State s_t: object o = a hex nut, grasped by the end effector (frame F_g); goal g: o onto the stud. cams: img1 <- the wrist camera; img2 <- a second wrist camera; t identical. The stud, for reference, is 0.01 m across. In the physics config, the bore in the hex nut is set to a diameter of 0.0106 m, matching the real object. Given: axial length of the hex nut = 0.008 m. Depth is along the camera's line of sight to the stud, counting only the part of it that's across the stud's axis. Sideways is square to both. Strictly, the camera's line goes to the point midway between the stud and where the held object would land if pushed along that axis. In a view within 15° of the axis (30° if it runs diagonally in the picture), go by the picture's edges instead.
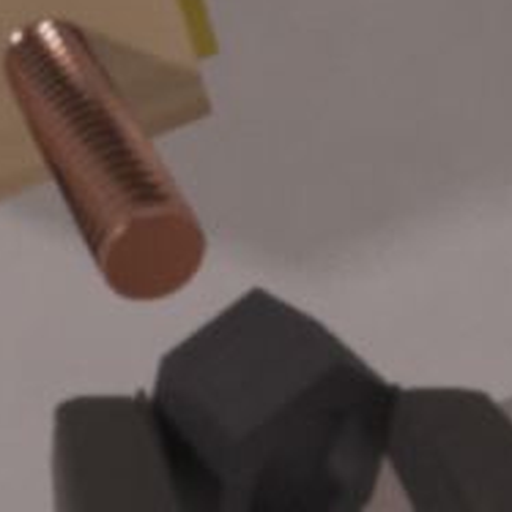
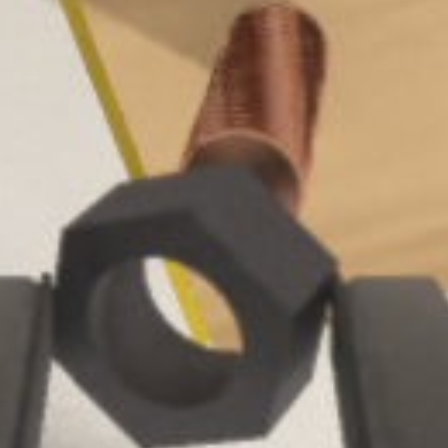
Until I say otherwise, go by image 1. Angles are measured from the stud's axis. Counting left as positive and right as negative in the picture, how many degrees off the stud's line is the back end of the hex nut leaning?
-15°
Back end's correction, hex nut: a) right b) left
b
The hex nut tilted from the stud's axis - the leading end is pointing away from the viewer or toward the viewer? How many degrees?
Toward, 8 degrees
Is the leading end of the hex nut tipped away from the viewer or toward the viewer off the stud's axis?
Toward
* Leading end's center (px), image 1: (226, 388)
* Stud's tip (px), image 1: (154, 257)
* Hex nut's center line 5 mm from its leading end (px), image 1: (272, 437)
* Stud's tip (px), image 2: (239, 191)
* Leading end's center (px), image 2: (217, 279)
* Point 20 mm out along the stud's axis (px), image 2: (206, 315)
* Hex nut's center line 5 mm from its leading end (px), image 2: (186, 311)
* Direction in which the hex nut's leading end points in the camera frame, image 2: [0.41, -0.29, 0.87]
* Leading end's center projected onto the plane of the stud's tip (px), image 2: (240, 191)
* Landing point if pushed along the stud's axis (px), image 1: (154, 256)
